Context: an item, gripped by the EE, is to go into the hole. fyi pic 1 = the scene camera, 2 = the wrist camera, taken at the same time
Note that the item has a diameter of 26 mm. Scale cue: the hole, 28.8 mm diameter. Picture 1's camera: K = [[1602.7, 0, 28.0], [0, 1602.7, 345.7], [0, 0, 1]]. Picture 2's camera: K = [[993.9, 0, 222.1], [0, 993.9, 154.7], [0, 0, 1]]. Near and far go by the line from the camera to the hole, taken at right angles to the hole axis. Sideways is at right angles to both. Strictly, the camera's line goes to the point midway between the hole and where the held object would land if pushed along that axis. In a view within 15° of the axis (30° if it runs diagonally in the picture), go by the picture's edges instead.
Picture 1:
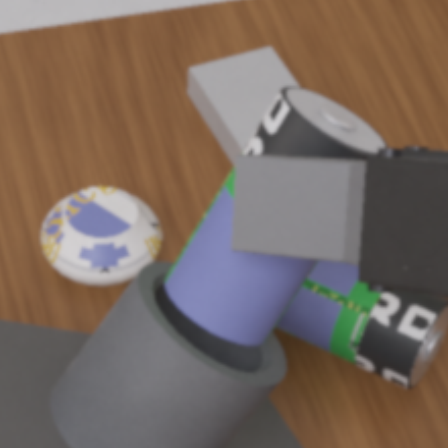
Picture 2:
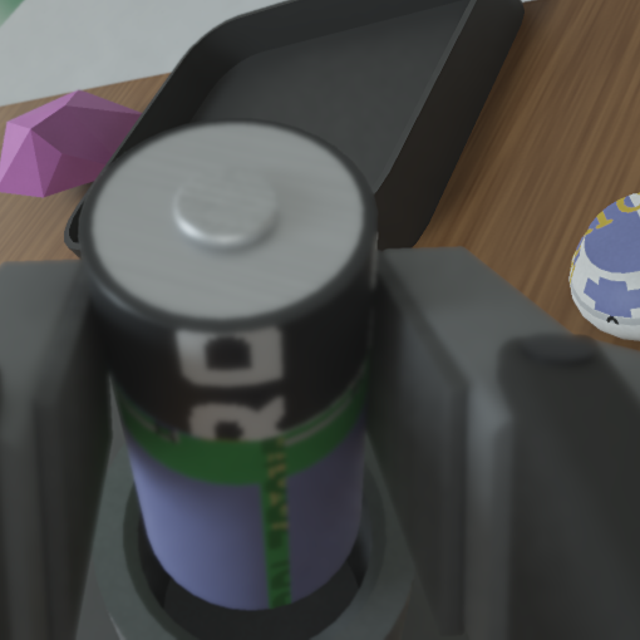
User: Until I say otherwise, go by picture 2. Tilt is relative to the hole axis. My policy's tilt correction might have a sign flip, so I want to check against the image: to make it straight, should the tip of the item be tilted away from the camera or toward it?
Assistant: The tip should be tilted away from the camera.

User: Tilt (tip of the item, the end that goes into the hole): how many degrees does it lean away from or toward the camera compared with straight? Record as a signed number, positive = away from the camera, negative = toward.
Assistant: -5.3°

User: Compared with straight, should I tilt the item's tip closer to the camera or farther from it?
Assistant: Farther from the camera.

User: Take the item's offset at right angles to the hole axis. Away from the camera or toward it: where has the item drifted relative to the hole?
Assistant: Away from it

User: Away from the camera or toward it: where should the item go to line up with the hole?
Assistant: Toward it

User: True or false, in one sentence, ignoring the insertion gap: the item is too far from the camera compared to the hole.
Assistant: True, it is too far from the camera.
